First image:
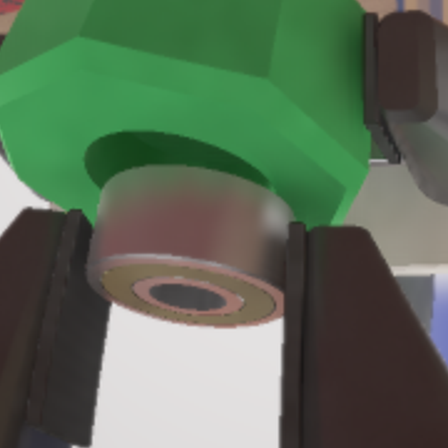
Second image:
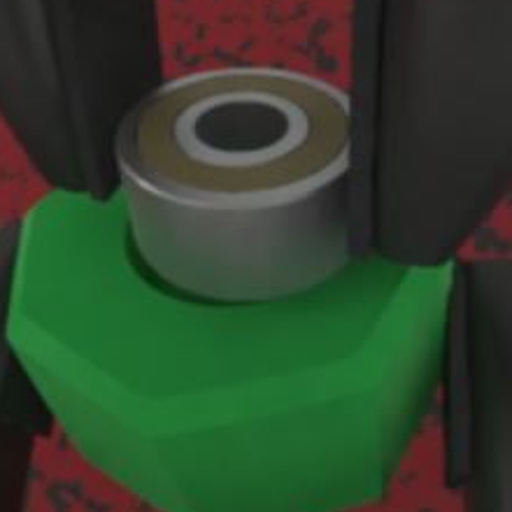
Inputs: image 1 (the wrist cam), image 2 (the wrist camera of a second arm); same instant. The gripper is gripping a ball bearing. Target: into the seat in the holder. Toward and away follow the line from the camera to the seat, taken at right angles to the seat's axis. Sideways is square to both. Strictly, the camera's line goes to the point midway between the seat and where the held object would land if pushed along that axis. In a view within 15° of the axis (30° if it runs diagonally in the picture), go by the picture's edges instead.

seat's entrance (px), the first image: x=178, y=186
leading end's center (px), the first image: x=197, y=215
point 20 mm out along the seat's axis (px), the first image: x=149, y=329
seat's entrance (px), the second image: x=234, y=223
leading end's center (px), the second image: x=249, y=214
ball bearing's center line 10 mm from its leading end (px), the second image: x=242, y=138
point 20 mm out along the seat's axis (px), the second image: x=209, y=68
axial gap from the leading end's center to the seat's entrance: 3 mm
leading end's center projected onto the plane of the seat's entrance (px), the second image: x=252, y=235
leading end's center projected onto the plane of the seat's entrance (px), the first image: x=201, y=194
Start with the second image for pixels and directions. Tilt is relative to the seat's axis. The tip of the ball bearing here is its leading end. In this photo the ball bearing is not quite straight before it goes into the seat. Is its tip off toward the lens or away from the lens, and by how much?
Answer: Away from the lens, 2°
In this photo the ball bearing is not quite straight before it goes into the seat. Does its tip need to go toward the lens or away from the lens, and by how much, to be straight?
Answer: Toward the lens, 2°
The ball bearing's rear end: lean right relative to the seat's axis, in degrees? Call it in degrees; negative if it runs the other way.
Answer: 3
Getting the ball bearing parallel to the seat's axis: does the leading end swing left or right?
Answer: right
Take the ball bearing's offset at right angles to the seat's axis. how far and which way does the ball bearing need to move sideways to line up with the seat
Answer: 2 mm left
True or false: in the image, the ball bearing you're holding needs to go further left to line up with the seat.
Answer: True
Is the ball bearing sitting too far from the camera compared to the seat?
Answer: No
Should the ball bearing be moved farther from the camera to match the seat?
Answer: Yes
